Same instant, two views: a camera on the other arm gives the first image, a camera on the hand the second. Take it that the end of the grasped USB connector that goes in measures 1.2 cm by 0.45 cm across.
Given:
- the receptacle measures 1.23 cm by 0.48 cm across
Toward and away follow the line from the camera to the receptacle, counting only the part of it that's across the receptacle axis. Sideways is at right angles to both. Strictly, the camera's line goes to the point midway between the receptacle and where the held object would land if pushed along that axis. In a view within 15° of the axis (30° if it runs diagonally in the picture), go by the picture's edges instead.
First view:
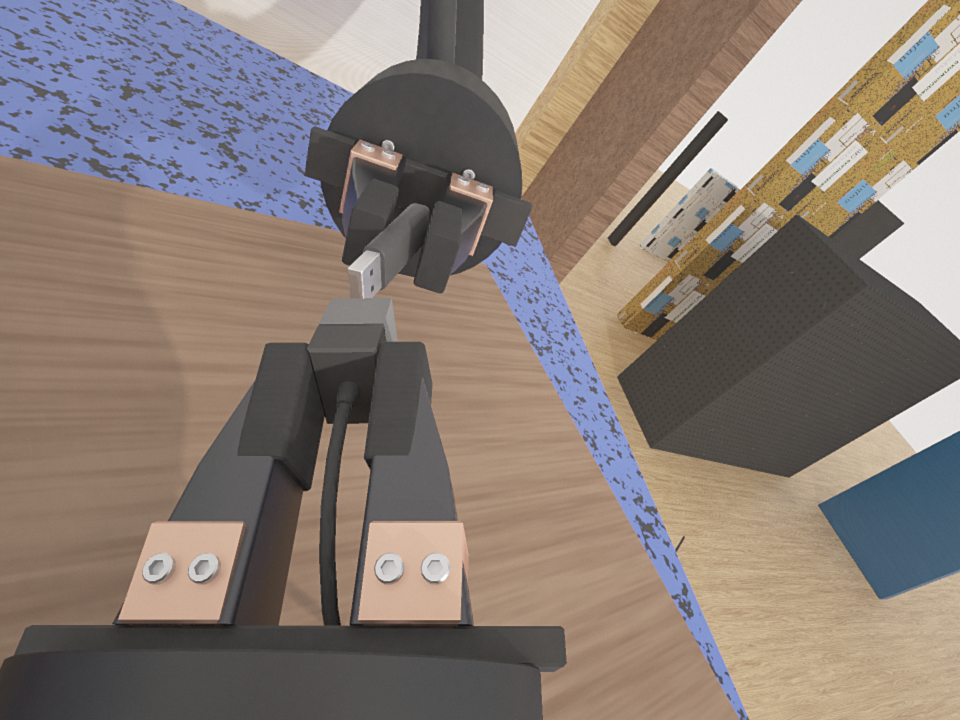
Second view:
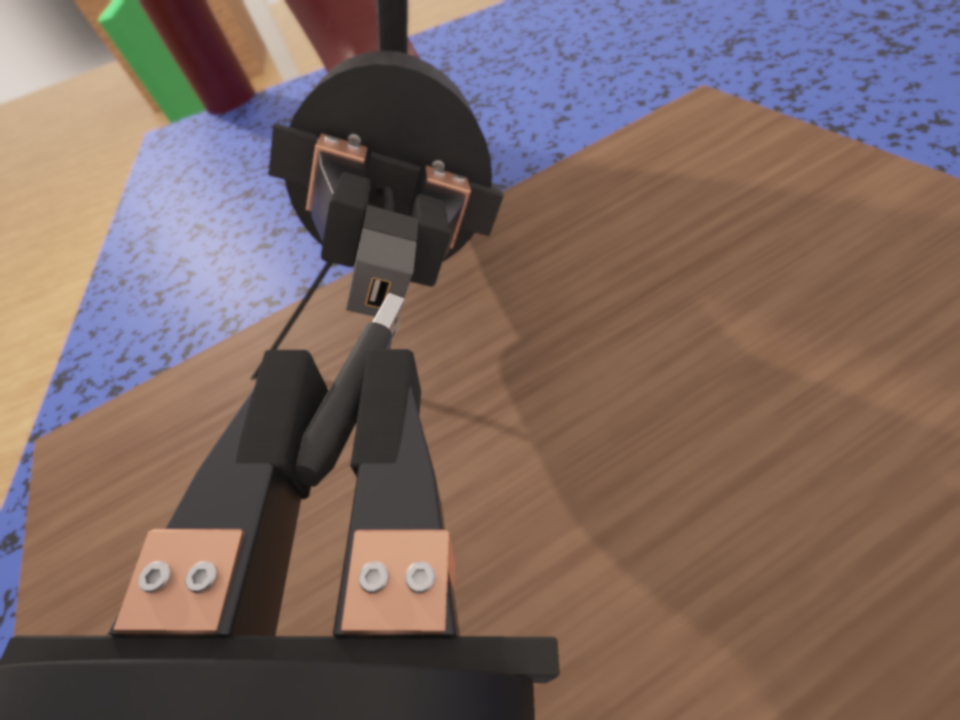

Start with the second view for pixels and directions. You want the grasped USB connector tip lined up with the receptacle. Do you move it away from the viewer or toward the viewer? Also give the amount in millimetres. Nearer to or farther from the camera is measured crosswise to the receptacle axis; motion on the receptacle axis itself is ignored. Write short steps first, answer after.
The second view: tip at (394, 310), receptacle at (377, 293)
The first view: tip at (355, 288), receptacle at (368, 334)
Let g be the gap along the axis, d the offset away from the second view's camera, and s the offset to the right in the second view
s ≈ 5.4 mm
In the second view it looks 3.7 mm out along the axis: 0.76 g + 0.65 d - 0.01 s = 3.7
In the first view it looks 11.4 mm out along the axis: 0.58 g - 0.78 d - 0.25 s = 11.4
Solving: g = 11.6 mm, d = -7.7 mm
Answer: away, 7.7 mm
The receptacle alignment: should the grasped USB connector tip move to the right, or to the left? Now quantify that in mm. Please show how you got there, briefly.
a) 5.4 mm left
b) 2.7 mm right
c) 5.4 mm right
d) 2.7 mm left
Tip at (394, 310), receptacle at (377, 293)
Gap along the axis ≈ 11.6 mm
Pushed straight in, it lands at (398, 279)
Its miss has a component of 18.6 px to the right
Scale that way ≈ 3.47 px/mm
Offset = 18.6 / 3.47 = 5.4 mm
Answer: a
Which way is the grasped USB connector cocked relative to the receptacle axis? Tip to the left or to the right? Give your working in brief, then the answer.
Tip at (394, 310)
50 mm back along its center line: (312, 465)
If it were straight, that would be at (372, 483)
The difference has a component of 62.5 px to the left
At about 4.69 px/mm, that's 62.5 / 4.69 = 13.3 mm
Its back end leans asin(13.3 / 50) = 15° that way, so its tip points to the right
Answer: right
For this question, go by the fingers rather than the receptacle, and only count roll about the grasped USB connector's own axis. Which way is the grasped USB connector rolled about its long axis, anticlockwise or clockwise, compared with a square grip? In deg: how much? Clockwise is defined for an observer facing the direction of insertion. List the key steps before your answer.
Across its tip, its midline runs from (386, 307) to (402, 313)
Square in the fingers, that would run from (387, 308) to (402, 311)
So it's rolled about 15° clockwise
Answer: clockwise, 15 degrees
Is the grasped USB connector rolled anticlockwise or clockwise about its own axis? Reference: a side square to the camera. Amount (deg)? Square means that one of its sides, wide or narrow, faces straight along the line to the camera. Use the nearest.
anticlockwise, 12 degrees
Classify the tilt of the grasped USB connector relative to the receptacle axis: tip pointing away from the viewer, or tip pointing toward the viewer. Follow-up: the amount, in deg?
away, 3 degrees
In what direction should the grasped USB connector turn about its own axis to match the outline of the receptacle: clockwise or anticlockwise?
clockwise
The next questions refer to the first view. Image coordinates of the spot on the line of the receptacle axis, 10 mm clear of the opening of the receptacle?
(374, 315)
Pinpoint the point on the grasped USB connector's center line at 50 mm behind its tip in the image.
(420, 220)
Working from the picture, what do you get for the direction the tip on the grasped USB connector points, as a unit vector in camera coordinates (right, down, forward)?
[-0.28, 0.59, -0.76]
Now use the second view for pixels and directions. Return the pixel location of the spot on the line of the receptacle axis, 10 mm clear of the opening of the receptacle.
(373, 319)
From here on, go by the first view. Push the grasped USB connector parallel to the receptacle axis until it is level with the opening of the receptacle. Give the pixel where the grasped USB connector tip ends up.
(346, 309)
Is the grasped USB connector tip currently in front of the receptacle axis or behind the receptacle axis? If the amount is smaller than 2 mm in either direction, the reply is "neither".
in front
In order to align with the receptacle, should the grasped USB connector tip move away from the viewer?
yes
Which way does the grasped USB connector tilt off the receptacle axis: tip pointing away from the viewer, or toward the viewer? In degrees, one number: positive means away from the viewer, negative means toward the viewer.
8
